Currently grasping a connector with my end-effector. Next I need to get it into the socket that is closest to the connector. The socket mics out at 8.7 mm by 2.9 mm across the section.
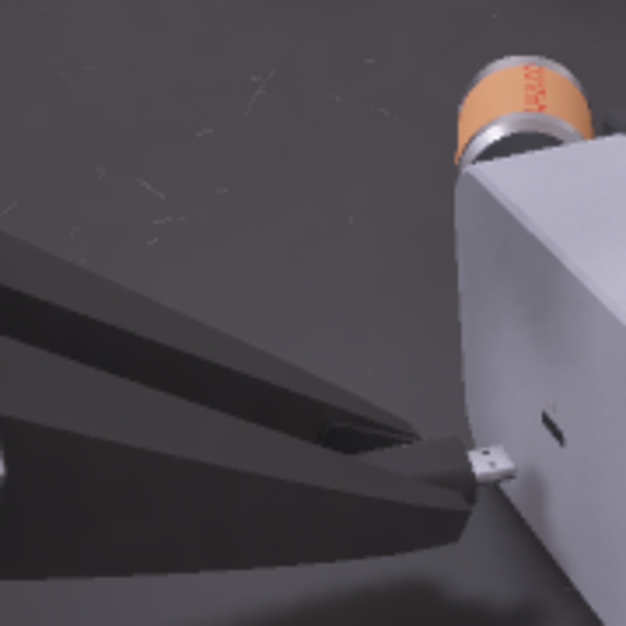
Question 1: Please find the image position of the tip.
[509, 461]
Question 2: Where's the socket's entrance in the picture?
[553, 428]
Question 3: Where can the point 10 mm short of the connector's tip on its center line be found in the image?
[448, 473]
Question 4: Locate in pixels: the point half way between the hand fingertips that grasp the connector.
[439, 481]
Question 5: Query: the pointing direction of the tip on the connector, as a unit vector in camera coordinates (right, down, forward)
[0.93, -0.17, 0.32]
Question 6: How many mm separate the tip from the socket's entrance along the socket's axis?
5.4 mm
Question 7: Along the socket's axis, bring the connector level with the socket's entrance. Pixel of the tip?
[540, 452]
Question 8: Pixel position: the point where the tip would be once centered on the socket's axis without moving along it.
[521, 437]
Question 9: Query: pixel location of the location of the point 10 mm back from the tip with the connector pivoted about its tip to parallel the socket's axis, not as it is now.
[451, 477]
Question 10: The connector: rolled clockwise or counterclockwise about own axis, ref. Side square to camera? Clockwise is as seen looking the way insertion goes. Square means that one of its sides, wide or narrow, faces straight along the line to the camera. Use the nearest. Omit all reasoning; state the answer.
Clockwise
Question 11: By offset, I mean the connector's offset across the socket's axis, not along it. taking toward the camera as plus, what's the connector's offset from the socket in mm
-9.1 mm
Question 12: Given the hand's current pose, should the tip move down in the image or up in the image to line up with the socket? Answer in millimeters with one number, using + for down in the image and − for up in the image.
-3.1
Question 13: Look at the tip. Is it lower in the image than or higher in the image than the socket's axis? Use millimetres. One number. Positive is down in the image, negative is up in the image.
3.1
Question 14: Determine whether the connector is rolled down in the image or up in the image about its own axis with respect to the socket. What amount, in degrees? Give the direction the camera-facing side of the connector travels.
Can't tell exactly from this view: probably between 15° up and 17° down. I'd look again from closer, or from another side.
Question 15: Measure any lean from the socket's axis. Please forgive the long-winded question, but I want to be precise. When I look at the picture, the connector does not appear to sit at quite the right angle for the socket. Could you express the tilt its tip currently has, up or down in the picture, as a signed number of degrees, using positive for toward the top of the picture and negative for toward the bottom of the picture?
-4°
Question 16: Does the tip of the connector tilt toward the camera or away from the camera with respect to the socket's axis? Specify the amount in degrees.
Toward, 5°
